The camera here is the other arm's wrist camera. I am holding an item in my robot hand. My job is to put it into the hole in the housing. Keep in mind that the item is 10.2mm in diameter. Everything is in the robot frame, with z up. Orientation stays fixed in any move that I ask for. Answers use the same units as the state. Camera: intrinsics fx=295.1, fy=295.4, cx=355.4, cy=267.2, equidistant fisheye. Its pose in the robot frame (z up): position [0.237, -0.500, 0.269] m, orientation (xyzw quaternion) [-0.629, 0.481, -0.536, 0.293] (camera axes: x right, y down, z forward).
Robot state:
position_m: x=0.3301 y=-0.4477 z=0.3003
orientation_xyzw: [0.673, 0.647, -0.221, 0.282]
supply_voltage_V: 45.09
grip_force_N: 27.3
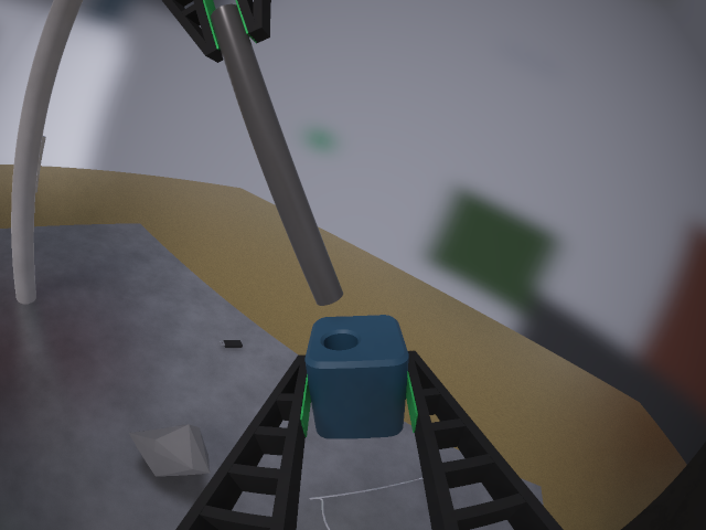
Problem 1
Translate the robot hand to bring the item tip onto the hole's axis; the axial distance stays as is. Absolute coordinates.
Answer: x=0.3241 y=-0.4506 z=0.3017
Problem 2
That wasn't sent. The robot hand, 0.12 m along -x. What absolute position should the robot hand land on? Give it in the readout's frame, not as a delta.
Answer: x=0.2101 y=-0.4477 z=0.3003
